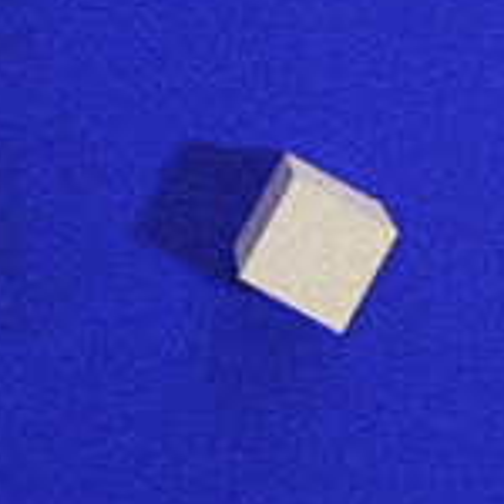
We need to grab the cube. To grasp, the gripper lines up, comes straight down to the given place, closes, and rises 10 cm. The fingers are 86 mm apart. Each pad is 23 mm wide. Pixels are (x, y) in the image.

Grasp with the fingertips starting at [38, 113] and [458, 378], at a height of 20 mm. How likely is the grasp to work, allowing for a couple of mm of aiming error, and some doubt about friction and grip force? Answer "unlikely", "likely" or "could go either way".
could go either way
